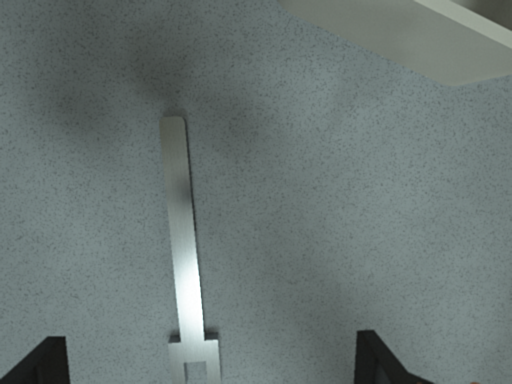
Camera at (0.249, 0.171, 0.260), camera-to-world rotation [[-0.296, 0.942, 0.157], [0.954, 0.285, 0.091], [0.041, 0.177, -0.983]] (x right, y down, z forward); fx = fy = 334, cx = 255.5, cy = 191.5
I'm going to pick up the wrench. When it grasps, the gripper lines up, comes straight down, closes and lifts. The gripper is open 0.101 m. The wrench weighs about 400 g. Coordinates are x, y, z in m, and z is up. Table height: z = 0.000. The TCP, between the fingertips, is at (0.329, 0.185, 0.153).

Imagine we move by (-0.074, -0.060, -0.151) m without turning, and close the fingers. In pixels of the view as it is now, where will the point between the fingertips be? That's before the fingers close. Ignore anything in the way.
(180, 121)

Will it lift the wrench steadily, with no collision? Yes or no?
No

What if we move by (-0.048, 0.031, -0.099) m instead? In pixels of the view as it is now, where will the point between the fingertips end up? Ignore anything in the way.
(295, 202)

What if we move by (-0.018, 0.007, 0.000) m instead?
(248, 323)

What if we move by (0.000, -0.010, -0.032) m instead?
(198, 307)

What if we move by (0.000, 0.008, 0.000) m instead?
(235, 366)
